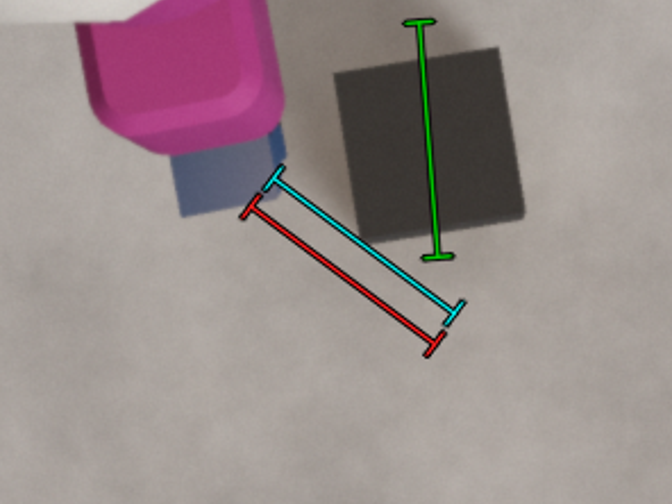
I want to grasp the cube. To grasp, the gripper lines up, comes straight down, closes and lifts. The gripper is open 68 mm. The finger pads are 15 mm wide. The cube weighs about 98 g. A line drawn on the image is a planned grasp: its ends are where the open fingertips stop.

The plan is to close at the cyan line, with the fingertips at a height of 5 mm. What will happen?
It slips out as the fingers close.
